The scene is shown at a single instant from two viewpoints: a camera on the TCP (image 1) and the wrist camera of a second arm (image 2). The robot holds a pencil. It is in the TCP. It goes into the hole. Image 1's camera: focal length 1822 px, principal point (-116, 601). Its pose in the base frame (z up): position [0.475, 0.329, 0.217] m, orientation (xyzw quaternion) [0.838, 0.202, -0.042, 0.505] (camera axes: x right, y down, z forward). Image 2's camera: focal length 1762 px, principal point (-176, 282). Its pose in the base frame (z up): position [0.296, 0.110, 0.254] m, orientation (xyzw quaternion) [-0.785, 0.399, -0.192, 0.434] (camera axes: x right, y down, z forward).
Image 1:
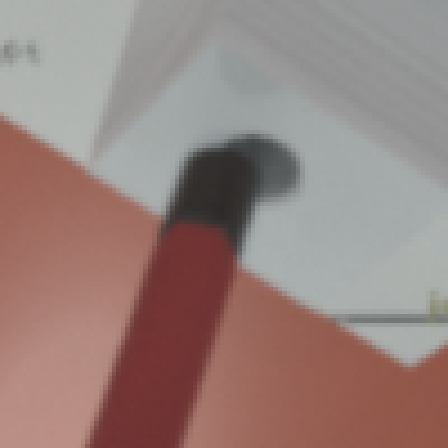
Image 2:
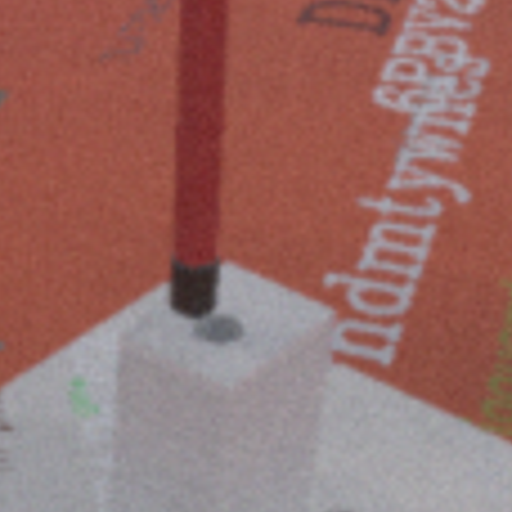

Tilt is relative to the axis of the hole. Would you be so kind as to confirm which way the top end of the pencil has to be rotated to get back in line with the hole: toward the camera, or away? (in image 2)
Away

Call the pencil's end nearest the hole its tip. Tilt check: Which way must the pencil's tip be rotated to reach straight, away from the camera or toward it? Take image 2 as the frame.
The tip must be rotated 2° toward the camera.

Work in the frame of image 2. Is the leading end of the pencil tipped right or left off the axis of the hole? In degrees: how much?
Right, 2°

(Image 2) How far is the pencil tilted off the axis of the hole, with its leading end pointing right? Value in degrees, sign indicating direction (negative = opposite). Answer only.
2

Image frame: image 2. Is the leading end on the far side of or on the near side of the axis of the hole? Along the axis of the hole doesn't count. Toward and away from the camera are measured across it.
Near side

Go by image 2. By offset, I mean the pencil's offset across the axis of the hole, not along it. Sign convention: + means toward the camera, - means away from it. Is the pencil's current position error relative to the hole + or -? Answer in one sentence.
The error is +.

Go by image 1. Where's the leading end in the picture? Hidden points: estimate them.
(223, 171)

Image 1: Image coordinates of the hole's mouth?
(254, 173)

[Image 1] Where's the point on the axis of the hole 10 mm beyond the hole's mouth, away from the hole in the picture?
(235, 251)

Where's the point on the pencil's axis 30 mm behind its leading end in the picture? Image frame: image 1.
(143, 417)

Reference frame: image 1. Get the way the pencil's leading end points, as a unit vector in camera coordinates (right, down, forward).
[0.32, -0.80, 0.51]

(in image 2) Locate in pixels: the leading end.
(193, 308)

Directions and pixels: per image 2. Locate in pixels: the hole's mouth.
(218, 325)

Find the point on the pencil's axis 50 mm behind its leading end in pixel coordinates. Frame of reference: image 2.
(203, 25)

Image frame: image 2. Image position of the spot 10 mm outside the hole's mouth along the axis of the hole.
(223, 273)

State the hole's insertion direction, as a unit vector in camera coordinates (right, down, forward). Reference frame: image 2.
[0.04, 0.83, 0.55]

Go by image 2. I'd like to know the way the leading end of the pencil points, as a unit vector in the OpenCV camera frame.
[0.09, 0.81, 0.57]

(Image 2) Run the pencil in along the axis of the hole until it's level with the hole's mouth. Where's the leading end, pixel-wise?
(191, 331)

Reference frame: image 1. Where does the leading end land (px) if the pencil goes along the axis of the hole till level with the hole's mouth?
(232, 136)
